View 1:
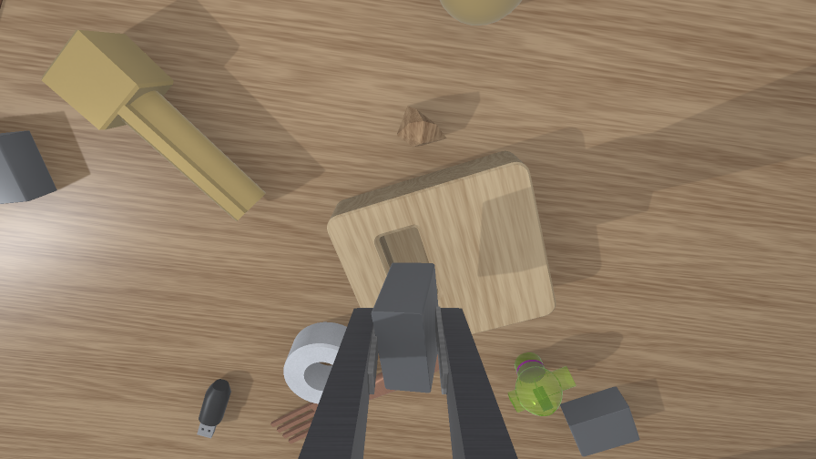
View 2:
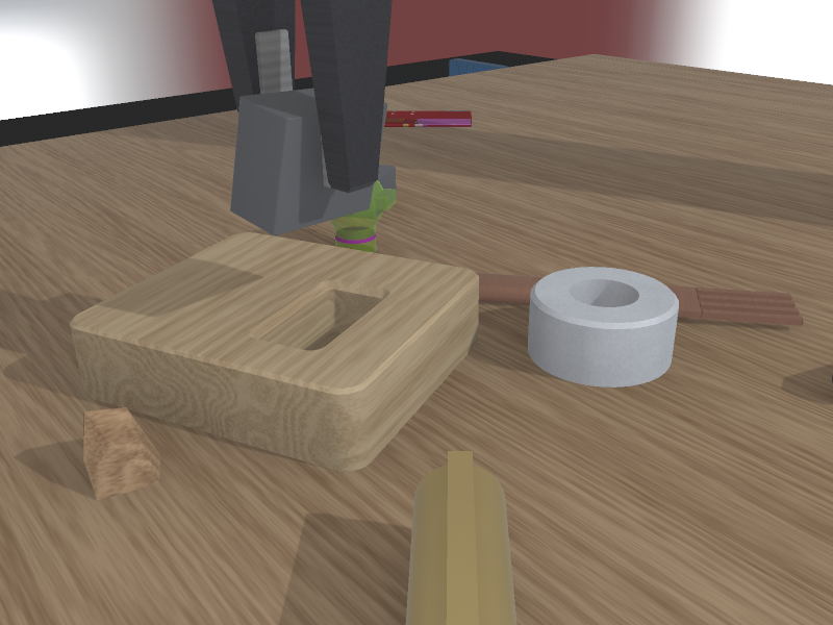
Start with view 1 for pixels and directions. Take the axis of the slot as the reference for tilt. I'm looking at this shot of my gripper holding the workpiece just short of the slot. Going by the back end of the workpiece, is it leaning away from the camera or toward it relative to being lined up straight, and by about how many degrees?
Away from the camera, 5.2°

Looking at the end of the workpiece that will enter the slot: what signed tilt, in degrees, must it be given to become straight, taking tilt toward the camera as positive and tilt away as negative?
-5.2°

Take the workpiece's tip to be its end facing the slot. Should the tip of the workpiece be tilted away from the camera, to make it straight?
Yes

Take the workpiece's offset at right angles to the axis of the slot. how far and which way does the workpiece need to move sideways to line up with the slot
2.6 mm left

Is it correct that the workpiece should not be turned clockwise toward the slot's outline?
Yes

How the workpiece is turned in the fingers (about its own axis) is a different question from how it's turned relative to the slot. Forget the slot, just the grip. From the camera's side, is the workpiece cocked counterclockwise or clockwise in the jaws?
counterclockwise

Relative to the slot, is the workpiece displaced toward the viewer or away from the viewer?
Toward the viewer

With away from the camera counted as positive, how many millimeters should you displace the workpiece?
1.7 mm

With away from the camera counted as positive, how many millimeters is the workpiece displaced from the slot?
-1.7 mm

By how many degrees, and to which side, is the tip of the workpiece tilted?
11.2° to the right
